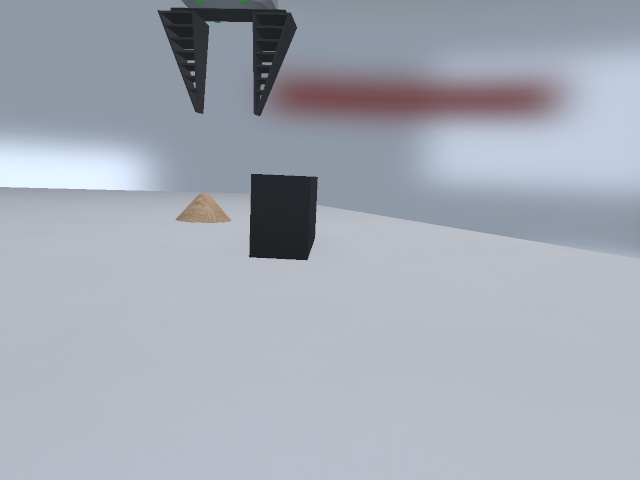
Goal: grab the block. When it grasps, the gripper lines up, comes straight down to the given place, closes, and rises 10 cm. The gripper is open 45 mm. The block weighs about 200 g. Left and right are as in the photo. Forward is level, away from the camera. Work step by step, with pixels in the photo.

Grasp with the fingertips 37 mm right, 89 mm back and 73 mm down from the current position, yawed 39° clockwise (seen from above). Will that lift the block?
Open fingertips: (235, 210) and (278, 217)
Their height above the table: 28 mm
Way in: clear.
The fingers overlap it by 25 mm from their tips.
They meet a corner or a slope.
That's too steep for friction to hold.
Answer: No
